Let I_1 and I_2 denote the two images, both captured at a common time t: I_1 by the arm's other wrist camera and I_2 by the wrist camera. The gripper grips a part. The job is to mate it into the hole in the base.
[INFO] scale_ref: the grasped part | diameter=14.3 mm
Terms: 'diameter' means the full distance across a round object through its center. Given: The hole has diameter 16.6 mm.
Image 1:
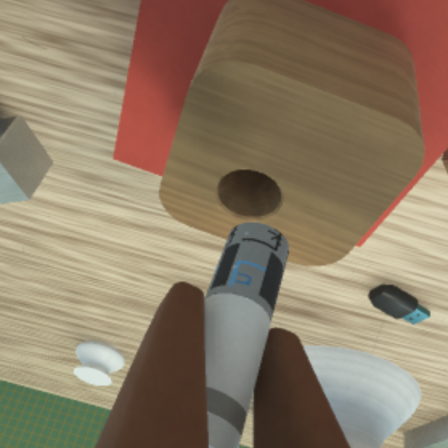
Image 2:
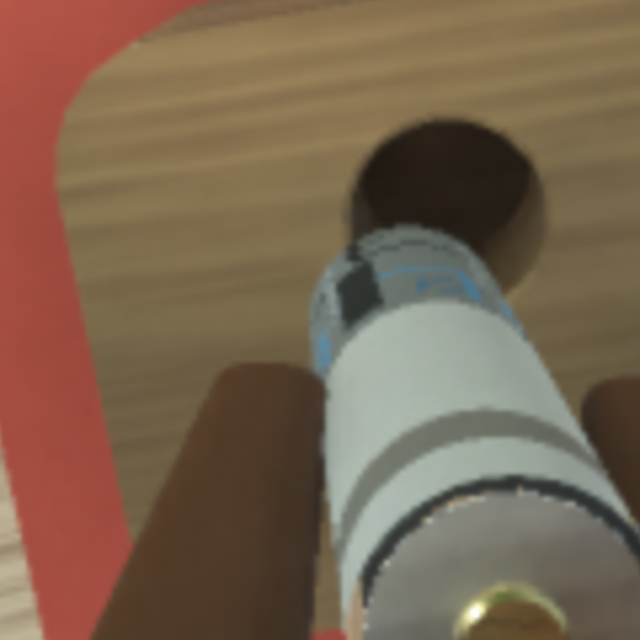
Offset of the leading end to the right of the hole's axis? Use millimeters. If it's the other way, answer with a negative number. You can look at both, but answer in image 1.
4.7

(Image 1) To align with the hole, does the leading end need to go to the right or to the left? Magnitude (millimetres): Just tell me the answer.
left, 4.7 mm

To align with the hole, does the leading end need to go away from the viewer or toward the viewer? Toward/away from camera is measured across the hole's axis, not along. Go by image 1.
away

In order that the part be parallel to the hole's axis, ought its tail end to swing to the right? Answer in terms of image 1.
yes

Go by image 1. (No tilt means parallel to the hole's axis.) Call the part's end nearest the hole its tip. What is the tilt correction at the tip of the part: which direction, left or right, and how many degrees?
Left, 5°

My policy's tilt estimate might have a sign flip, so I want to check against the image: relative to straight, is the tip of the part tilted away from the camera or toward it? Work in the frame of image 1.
The tip is tilted away from the camera.
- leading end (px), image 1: (258, 244)
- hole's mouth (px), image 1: (248, 196)
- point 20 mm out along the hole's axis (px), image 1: (235, 255)
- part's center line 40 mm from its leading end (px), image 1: (208, 401)
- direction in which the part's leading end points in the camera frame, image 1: [0.29, -0.70, 0.65]
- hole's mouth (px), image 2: (448, 218)
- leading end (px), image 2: (405, 320)
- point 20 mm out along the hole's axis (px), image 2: (454, 278)
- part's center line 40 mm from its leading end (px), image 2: (478, 541)
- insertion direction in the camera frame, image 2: [0.03, -0.18, 0.98]
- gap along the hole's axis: 17.3 mm
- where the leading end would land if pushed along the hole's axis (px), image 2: (406, 264)
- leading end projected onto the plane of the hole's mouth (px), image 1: (268, 193)
